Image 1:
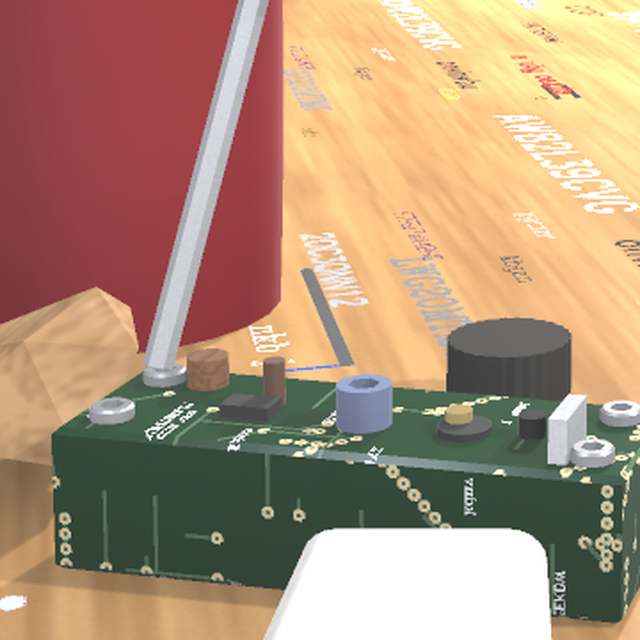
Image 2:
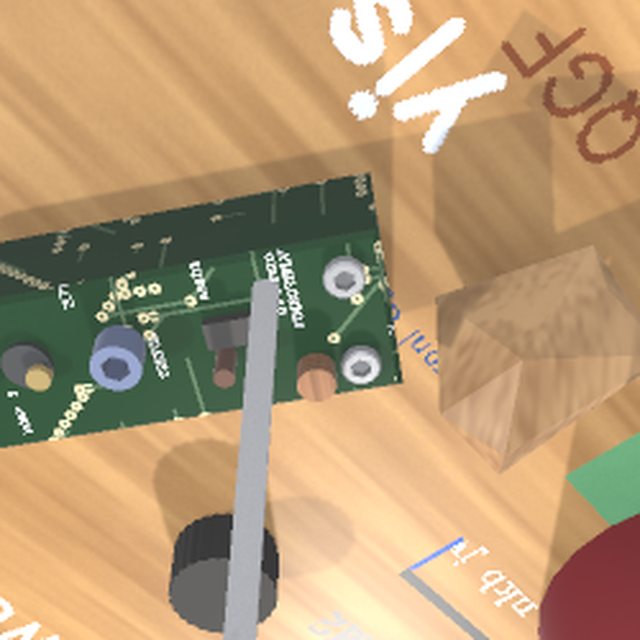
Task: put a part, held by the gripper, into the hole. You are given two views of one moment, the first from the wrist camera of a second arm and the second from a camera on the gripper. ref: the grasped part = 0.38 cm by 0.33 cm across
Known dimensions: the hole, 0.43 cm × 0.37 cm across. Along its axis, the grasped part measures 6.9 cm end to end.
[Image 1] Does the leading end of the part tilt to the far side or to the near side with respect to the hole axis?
Near side
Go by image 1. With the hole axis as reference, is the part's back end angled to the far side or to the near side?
Far side
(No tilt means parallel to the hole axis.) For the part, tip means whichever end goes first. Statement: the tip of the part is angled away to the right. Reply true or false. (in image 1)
false
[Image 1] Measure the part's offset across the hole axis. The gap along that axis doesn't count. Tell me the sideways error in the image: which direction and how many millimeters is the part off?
Left, 26 mm
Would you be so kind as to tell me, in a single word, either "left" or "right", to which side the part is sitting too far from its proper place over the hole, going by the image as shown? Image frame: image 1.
left
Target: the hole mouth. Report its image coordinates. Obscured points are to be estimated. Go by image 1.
[363, 383]
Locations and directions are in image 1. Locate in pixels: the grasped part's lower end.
[157, 368]
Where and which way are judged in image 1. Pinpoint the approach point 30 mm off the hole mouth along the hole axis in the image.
[362, 163]
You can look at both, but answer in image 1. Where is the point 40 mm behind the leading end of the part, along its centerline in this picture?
[236, 67]
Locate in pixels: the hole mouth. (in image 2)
[115, 368]
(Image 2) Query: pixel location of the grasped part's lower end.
[266, 286]
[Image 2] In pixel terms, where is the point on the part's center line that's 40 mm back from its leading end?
[244, 584]
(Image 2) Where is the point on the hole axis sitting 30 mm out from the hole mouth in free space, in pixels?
[79, 516]
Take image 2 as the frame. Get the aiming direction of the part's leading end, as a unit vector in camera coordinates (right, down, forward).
[0.05, -0.86, 0.51]
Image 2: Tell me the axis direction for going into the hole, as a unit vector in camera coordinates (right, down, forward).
[0.01, -0.62, 0.79]
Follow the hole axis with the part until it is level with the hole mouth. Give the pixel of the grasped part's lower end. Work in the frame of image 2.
[267, 272]
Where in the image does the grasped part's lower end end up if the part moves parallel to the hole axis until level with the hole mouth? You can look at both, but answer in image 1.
[157, 396]
